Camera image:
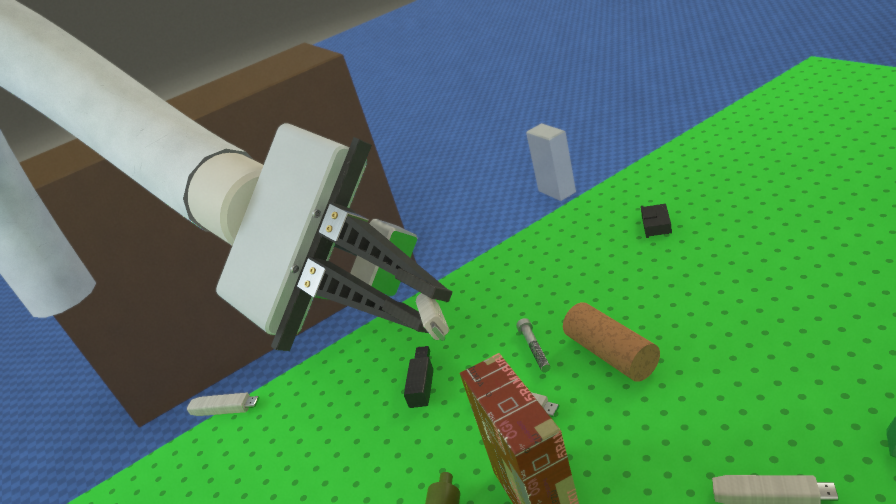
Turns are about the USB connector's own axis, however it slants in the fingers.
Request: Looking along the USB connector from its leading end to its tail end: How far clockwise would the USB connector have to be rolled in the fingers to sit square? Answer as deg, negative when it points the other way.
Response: -29
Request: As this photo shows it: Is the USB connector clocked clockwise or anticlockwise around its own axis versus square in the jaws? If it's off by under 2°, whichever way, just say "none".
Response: clockwise
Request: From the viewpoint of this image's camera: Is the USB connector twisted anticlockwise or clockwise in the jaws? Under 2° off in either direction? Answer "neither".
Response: clockwise
